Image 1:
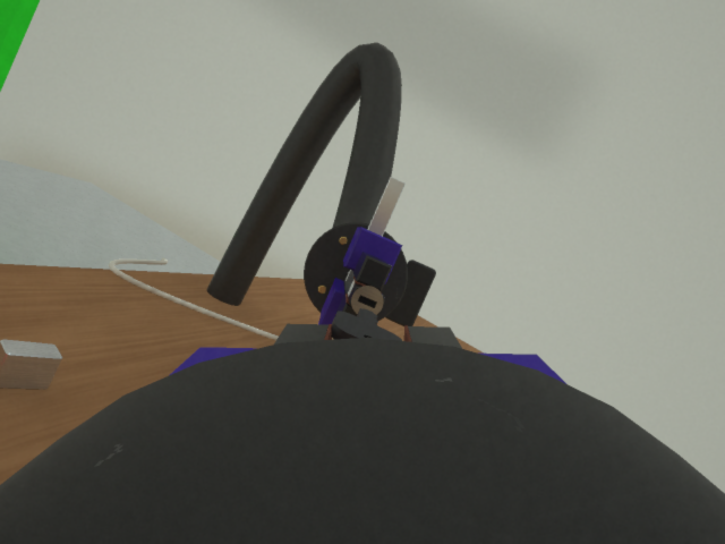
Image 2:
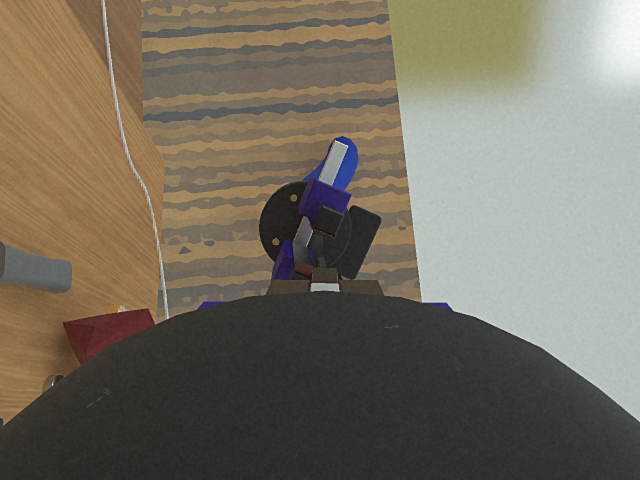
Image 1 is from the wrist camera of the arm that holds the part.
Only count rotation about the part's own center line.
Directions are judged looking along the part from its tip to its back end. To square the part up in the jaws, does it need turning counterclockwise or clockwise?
clockwise

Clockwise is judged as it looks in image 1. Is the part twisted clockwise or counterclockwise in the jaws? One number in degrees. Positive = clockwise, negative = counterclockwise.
23
